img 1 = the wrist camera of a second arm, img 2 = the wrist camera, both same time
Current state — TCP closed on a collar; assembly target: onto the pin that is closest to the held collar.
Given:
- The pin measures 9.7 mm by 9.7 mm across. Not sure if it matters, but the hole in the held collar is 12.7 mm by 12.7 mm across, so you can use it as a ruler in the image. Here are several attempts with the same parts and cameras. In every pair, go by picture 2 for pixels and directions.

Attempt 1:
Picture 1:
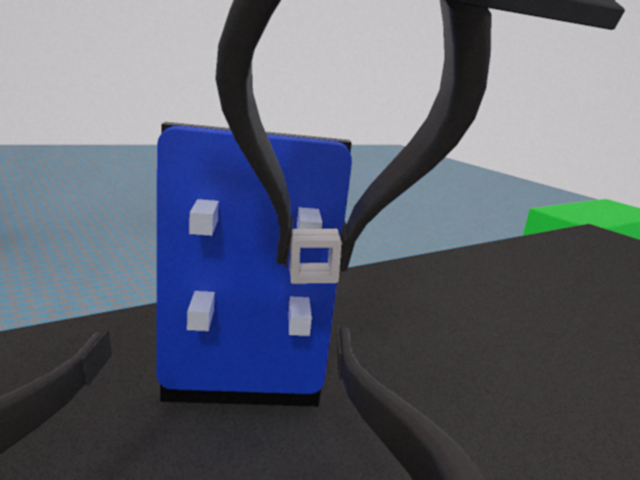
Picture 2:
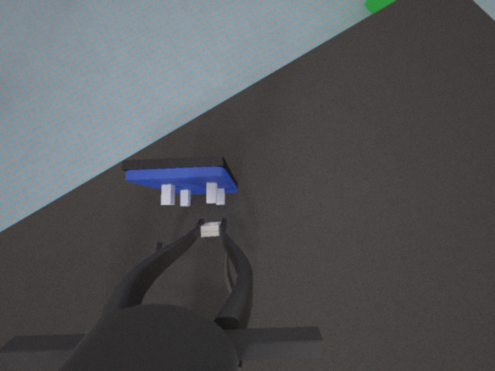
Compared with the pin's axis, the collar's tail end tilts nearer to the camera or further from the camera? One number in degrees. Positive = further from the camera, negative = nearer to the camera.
6

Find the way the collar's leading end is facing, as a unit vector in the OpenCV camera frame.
[-0.09, -1.00, 0.04]

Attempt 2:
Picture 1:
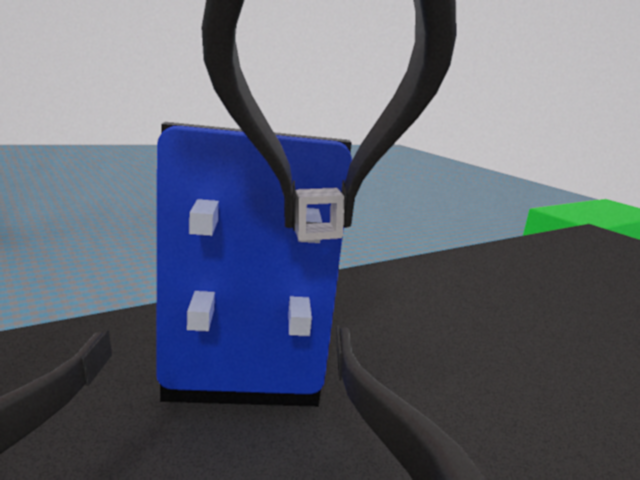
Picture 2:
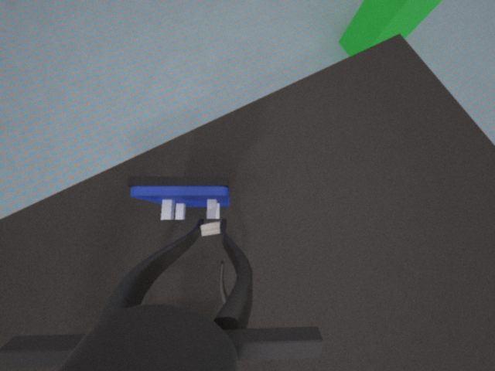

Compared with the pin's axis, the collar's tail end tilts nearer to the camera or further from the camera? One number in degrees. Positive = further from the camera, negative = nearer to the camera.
1

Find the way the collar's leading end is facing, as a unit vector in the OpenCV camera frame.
[-0.15, -0.98, 0.15]

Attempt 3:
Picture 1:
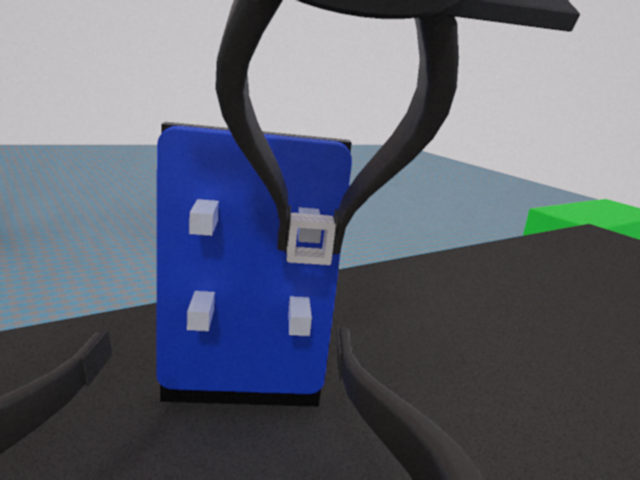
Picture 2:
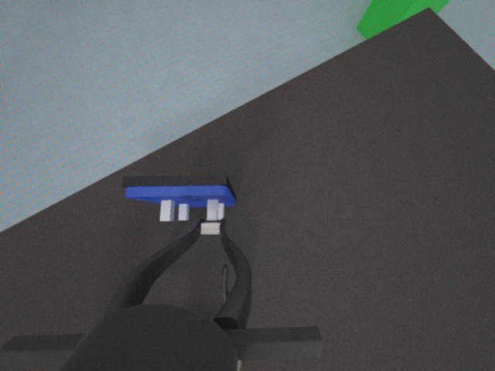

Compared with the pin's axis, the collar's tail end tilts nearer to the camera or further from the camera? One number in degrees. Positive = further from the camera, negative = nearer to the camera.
0

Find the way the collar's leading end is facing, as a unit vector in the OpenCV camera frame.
[-0.02, -0.98, 0.19]

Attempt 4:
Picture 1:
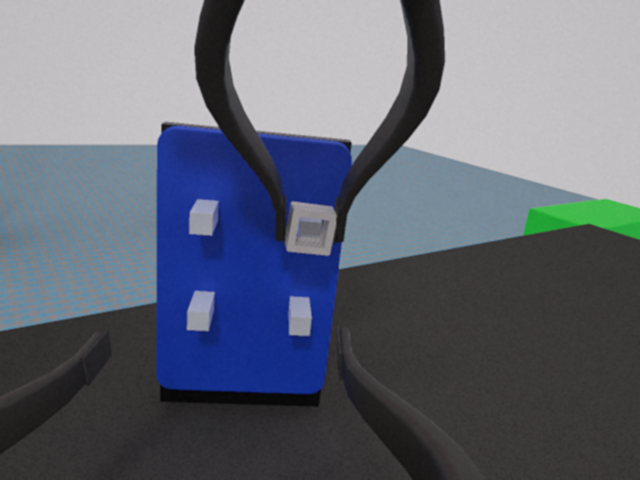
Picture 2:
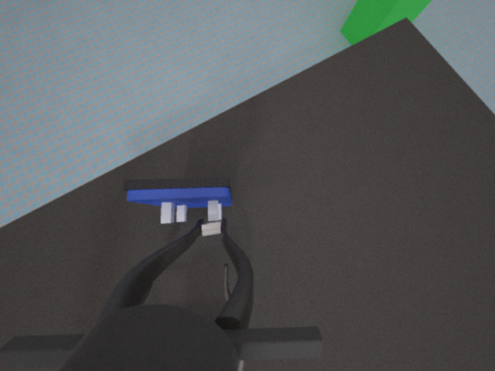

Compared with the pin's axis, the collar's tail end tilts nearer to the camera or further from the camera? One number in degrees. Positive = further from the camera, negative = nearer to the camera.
1

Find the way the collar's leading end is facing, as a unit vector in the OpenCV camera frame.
[-0.14, -0.98, 0.15]

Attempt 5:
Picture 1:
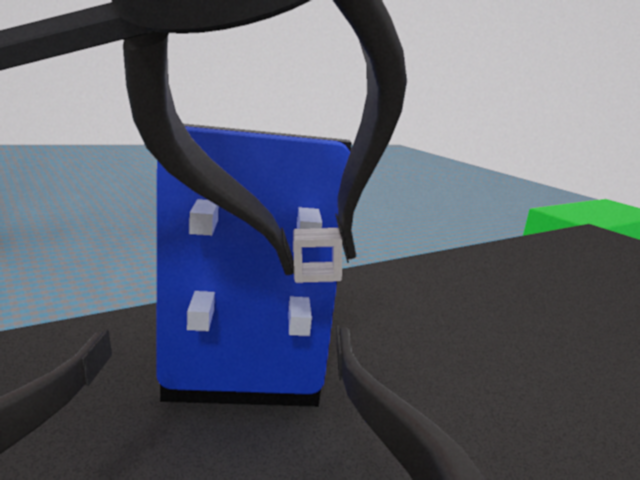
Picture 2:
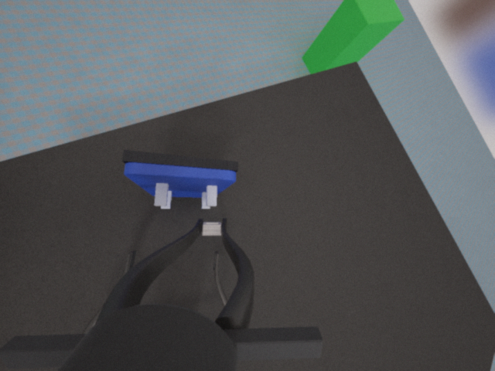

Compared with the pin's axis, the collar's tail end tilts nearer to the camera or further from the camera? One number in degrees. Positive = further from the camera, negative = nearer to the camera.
6

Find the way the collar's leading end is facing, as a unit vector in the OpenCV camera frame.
[0.04, -0.99, 0.11]
